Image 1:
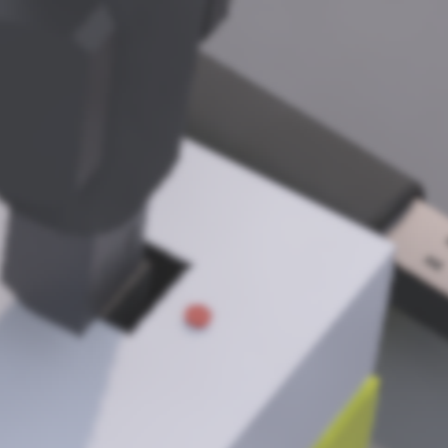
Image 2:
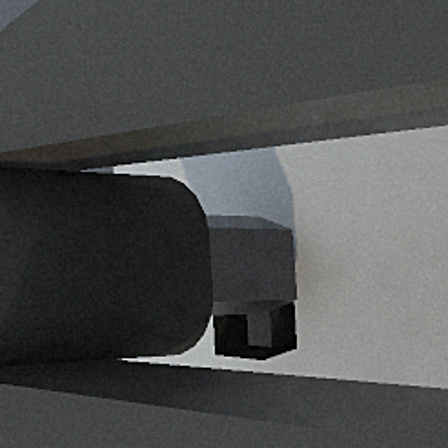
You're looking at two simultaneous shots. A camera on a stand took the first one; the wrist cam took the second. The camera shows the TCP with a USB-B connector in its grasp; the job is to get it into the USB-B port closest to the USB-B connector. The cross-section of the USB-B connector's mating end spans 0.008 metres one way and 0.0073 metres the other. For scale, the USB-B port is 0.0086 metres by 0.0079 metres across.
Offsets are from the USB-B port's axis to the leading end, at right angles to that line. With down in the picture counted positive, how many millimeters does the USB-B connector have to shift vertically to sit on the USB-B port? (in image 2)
4 mm

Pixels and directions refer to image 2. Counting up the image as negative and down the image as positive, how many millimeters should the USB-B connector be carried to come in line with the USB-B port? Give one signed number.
+4 mm

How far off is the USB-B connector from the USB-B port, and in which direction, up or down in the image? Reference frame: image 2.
4 mm up

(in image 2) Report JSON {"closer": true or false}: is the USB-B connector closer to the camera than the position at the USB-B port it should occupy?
{"closer": true}

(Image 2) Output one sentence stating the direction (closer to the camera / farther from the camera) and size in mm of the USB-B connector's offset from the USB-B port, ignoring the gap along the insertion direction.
The USB-B connector is 2 mm closer to the camera.

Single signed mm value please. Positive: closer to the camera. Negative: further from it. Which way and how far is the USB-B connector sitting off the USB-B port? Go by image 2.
2

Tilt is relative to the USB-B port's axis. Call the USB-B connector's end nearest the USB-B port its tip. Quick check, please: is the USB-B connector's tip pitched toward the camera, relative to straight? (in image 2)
Yes

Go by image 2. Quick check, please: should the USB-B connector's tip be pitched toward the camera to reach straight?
No

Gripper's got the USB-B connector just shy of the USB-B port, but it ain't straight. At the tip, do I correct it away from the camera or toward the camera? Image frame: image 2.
Away

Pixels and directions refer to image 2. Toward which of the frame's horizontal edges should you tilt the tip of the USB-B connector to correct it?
Toward the top edge

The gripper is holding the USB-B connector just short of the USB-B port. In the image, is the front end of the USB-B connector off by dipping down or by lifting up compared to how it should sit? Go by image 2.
down

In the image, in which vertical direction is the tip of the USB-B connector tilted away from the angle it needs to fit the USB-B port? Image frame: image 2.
Down
